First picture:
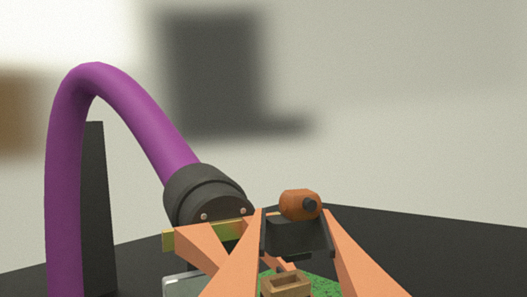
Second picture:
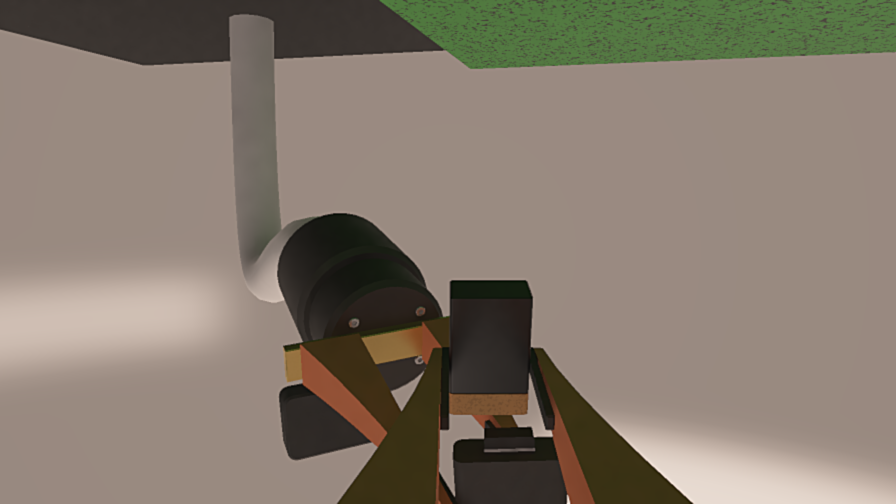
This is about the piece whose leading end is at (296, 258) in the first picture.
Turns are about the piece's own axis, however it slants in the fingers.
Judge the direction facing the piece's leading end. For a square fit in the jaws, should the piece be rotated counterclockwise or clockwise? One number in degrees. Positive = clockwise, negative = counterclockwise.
-27

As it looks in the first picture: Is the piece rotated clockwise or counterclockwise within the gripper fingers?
Counterclockwise

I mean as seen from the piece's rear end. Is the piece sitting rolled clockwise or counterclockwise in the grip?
Counterclockwise

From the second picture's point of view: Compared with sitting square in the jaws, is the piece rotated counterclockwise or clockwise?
Clockwise

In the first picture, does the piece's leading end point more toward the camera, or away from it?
Away
